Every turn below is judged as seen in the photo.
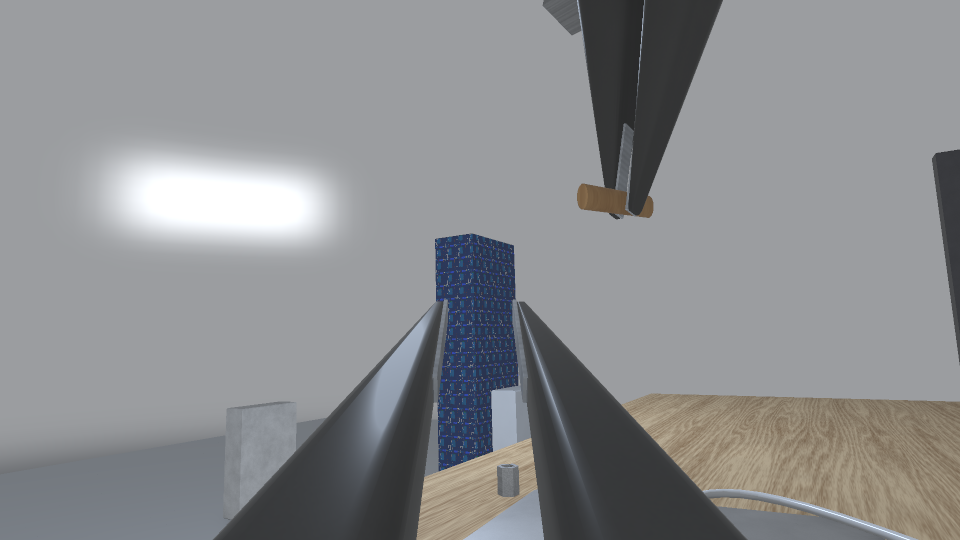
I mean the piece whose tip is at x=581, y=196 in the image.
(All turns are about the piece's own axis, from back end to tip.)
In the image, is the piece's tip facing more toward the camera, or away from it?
Toward
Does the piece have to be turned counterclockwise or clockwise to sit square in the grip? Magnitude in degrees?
6.7 degrees counterclockwise
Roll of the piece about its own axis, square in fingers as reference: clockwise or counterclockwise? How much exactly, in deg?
6.7 degrees clockwise
